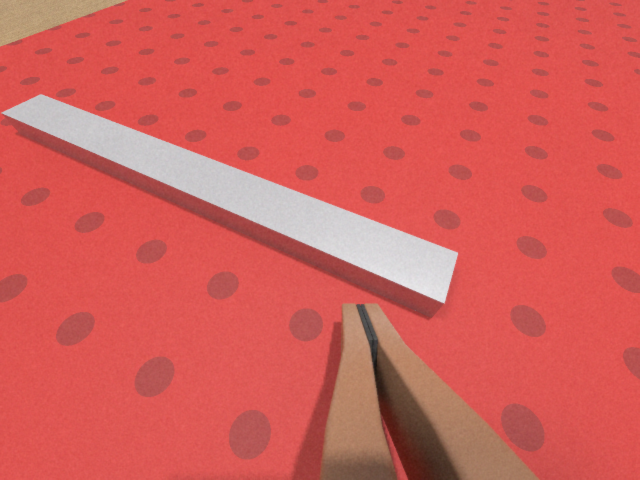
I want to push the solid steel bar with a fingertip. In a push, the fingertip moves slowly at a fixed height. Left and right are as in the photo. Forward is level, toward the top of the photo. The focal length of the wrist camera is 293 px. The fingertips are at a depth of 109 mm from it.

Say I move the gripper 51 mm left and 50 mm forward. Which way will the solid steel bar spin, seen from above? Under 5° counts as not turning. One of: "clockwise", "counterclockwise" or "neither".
neither

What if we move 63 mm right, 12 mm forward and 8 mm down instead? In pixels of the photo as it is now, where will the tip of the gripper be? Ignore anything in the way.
(504, 307)
